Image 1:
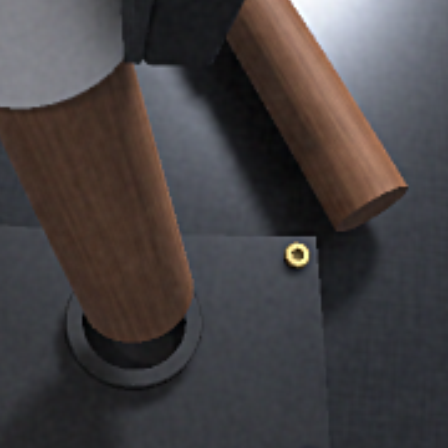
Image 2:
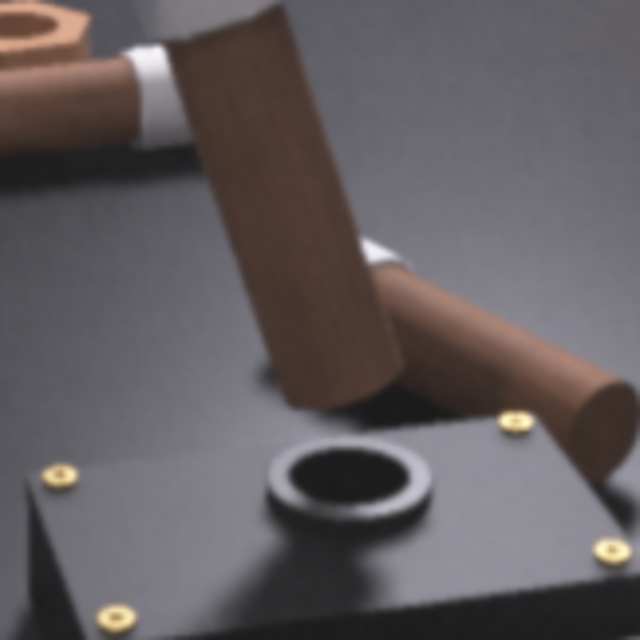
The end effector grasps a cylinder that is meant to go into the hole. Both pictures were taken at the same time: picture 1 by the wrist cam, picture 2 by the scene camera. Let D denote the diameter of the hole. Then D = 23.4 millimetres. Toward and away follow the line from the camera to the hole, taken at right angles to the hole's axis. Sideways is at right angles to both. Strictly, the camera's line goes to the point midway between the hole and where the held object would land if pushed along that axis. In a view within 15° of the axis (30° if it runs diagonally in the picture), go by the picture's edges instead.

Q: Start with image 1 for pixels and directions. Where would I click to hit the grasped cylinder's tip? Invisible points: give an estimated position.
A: (137, 293)
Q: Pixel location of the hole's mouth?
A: (134, 320)
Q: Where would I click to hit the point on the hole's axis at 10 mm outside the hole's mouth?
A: (139, 308)
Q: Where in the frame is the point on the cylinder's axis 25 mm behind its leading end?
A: (112, 226)
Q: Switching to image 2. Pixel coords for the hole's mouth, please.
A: (349, 475)
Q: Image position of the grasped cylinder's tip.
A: (343, 383)
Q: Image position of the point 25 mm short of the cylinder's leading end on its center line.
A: (301, 259)
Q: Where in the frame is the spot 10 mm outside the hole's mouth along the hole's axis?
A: (350, 427)
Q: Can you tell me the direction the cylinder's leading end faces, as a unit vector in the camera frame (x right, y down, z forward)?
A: [0.30, 0.93, 0.22]
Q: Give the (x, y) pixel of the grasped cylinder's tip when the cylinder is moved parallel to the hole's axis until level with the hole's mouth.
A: (341, 474)
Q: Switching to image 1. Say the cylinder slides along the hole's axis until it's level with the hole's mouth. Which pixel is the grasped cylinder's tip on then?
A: (128, 317)
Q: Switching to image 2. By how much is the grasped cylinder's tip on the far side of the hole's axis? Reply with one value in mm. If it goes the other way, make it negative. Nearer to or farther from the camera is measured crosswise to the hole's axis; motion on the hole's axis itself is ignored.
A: +0.3
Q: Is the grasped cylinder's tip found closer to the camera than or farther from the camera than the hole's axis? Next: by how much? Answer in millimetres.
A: 0.3 mm farther
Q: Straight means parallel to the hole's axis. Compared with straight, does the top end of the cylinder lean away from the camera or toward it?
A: away
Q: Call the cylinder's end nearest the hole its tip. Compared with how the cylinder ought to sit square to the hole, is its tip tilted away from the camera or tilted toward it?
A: Toward it
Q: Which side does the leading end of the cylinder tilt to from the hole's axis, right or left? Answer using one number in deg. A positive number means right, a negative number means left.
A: +19
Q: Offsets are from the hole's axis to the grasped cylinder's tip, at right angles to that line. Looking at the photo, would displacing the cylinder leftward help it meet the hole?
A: No
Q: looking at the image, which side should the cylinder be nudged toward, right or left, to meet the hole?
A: right
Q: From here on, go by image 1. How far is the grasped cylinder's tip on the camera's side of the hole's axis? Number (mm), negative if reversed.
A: -0.2
